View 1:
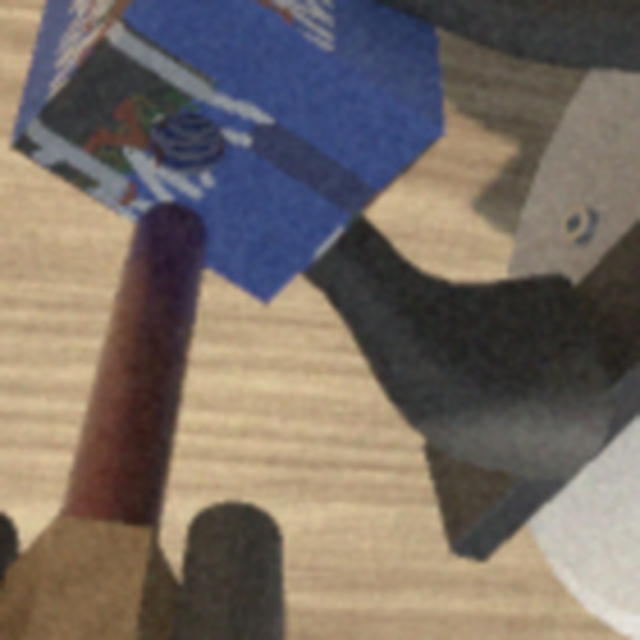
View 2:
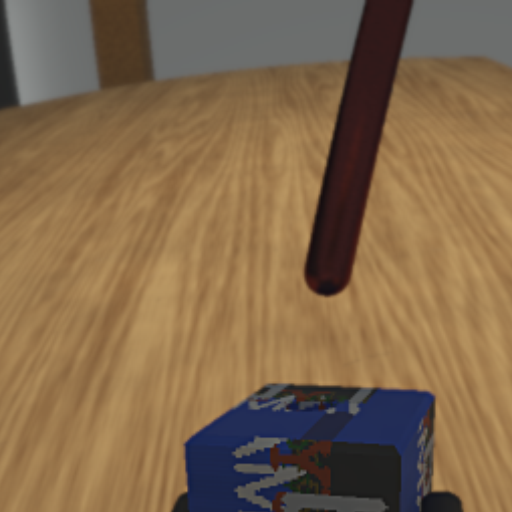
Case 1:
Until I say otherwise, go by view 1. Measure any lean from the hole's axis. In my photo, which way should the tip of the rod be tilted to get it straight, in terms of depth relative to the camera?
Toward the camera
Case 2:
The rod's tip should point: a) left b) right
a
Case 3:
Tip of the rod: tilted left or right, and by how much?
Right by 2°
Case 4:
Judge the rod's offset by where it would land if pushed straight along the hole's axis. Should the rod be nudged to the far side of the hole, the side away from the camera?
Yes
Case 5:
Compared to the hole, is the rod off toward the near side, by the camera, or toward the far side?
Toward the near side, 1.8 mm.
